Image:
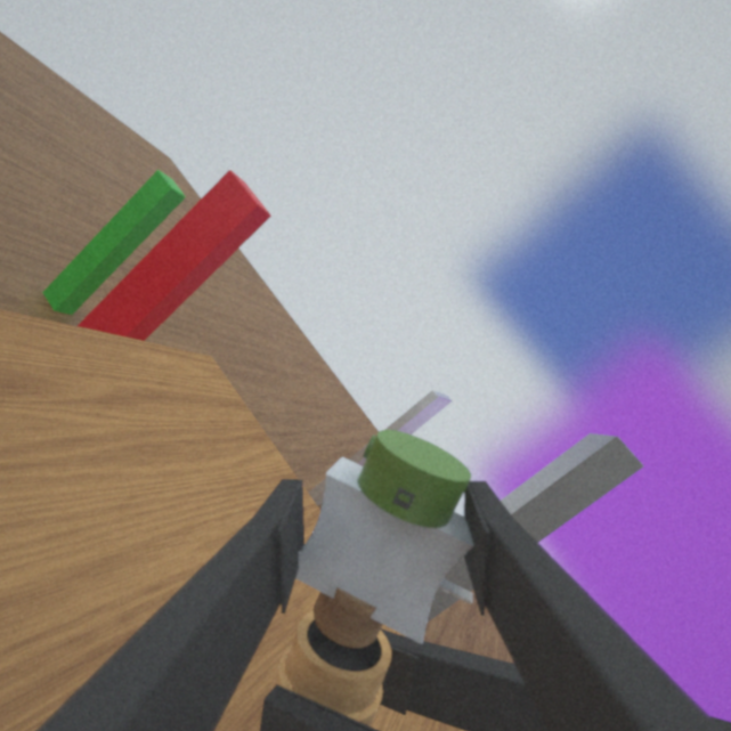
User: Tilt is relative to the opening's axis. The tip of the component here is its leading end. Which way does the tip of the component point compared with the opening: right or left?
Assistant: Left
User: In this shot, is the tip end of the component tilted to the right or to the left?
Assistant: It's tilted to the left.
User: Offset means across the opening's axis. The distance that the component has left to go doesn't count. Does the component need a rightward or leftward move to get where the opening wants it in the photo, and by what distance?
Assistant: Rightward, 1.7 mm
